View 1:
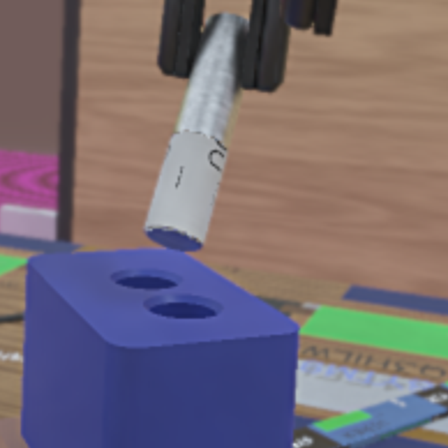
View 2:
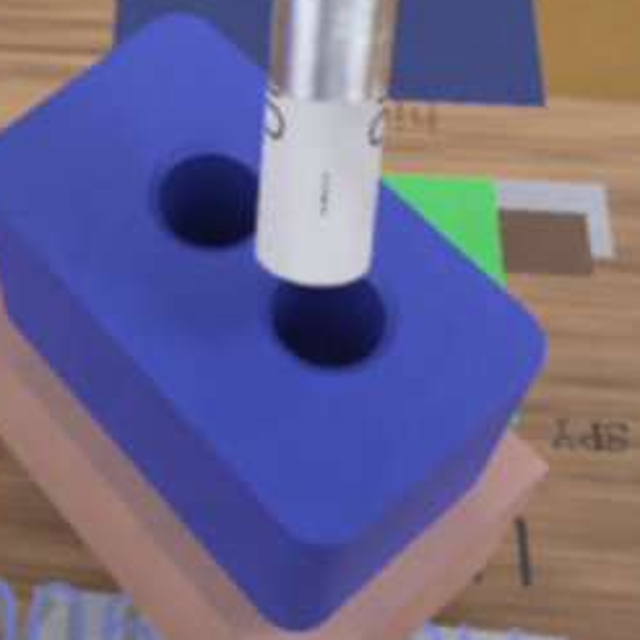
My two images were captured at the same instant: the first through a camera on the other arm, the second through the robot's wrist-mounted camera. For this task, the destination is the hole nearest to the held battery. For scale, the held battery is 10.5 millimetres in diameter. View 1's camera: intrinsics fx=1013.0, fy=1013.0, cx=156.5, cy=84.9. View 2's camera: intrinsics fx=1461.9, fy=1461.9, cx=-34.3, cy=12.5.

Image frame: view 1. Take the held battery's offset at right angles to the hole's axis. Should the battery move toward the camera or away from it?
toward

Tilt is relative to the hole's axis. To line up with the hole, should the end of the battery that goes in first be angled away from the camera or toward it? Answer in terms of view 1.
away

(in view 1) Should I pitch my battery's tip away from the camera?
Yes.

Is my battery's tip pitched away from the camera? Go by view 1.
No.

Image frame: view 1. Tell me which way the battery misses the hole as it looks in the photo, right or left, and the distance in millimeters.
Left, 2.3 millimeters

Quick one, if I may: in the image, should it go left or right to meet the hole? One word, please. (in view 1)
right

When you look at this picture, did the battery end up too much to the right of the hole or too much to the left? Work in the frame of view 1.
left

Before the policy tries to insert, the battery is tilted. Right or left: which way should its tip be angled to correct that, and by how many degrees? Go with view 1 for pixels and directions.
Right, 12 degrees
